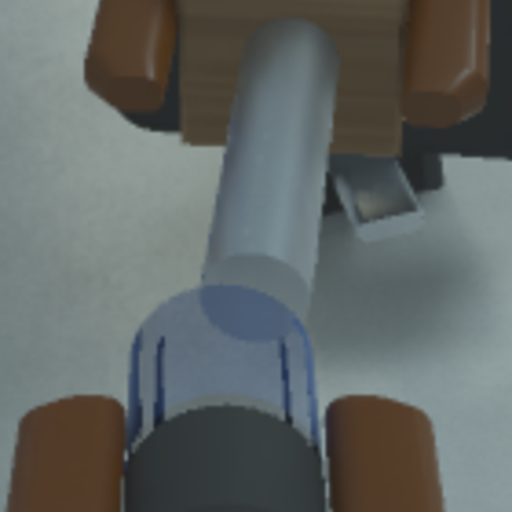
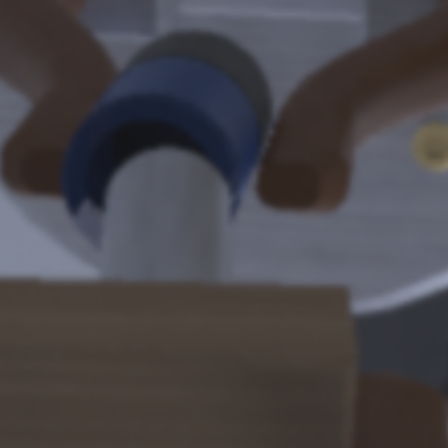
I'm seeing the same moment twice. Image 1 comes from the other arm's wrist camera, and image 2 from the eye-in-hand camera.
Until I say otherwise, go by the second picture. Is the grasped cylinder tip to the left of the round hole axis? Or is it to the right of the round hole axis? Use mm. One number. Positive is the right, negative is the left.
2
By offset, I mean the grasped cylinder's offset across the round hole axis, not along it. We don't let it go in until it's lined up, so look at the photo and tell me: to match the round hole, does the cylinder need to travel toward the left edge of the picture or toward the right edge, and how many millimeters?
Toward the left edge, 2 mm
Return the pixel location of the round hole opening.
(149, 183)
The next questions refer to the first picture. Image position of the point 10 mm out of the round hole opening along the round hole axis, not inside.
(219, 280)
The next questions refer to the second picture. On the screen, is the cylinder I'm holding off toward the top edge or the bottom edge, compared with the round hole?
top
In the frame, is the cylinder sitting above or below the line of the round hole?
Above
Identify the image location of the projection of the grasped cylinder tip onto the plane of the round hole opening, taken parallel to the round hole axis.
(186, 172)
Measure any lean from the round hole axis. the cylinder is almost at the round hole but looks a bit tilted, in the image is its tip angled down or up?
its tip is angled up.
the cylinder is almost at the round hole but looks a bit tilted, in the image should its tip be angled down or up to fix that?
its tip should be angled down.
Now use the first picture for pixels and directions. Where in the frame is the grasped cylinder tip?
(254, 298)
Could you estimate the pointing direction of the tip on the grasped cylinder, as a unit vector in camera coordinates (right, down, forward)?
[-0.10, 0.62, -0.78]
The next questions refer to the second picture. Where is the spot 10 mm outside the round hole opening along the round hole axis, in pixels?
(126, 223)
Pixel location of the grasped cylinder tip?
(167, 207)
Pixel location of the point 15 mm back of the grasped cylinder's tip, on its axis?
(165, 319)
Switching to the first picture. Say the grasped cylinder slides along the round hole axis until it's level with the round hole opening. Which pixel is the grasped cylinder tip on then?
(258, 373)
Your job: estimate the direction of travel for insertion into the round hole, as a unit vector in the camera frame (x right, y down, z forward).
[0.01, 0.50, -0.87]
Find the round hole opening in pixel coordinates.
(221, 361)
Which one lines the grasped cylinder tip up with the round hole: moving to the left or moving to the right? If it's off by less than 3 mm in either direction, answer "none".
none
